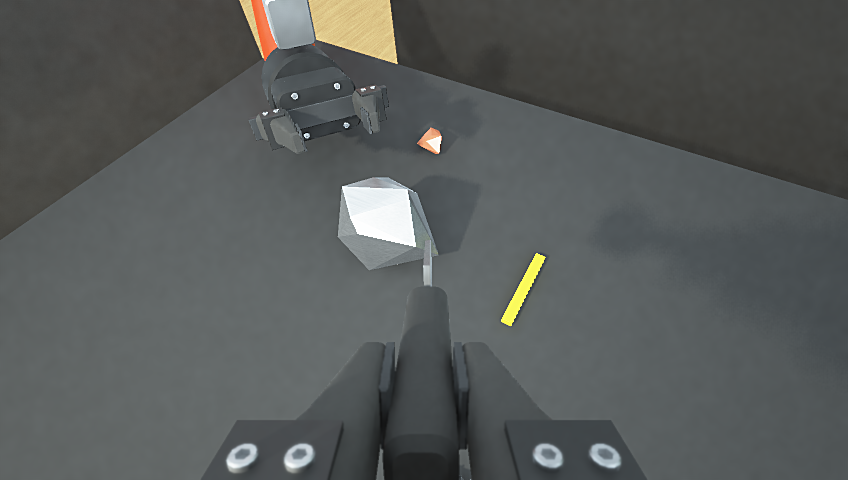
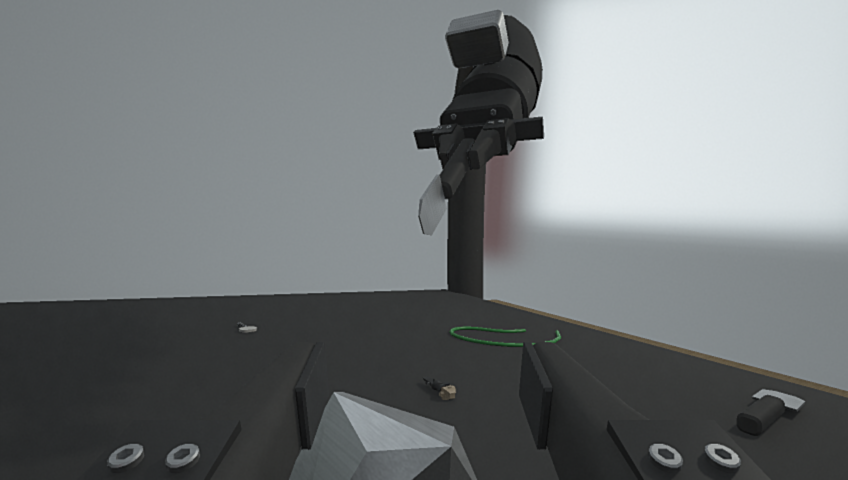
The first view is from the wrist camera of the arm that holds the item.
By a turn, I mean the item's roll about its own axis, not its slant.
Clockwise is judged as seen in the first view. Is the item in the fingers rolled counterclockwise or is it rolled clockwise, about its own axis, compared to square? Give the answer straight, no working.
Counterclockwise
